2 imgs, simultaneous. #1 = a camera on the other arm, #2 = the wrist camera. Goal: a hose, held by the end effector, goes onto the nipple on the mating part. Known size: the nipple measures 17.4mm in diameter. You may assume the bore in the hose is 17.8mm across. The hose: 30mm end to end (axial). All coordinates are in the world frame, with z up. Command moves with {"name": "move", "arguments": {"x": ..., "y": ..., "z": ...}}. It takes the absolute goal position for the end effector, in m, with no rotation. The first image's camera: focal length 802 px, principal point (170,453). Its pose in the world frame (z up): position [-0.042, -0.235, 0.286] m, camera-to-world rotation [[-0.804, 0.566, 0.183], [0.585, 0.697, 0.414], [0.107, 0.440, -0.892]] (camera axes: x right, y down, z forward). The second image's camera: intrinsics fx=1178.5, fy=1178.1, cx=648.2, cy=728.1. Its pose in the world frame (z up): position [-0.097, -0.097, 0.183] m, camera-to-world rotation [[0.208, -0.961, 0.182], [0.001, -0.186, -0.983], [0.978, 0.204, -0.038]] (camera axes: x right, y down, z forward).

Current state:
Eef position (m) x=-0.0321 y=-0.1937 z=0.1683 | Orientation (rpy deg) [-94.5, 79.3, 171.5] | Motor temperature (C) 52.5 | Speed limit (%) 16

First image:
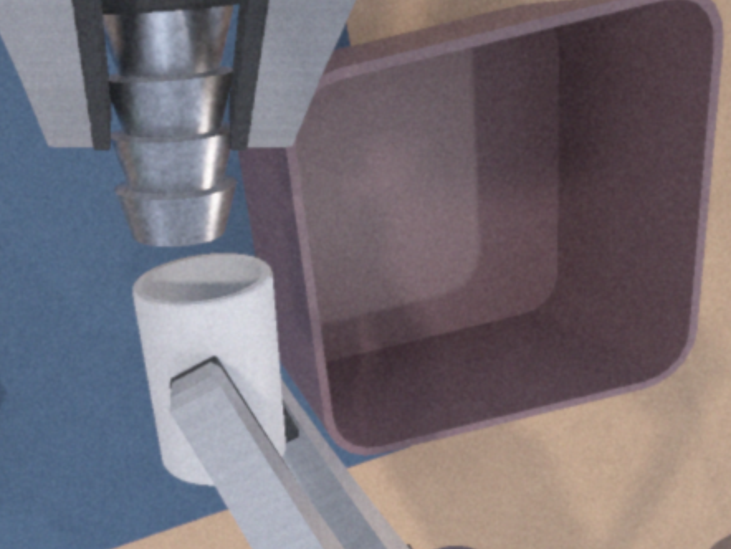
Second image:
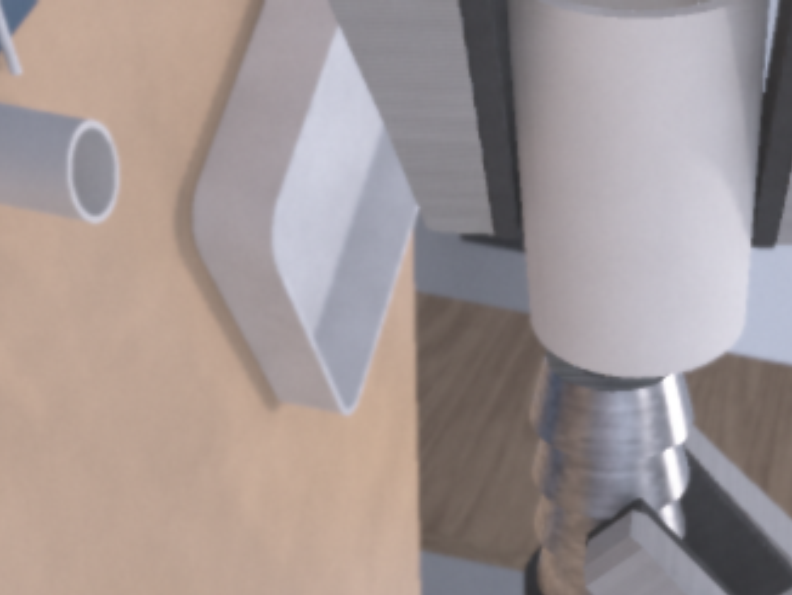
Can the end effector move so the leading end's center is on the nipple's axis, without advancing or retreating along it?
{"name": "move", "arguments": {"x": -0.0299, "y": -0.1953, "z": 0.1653}}
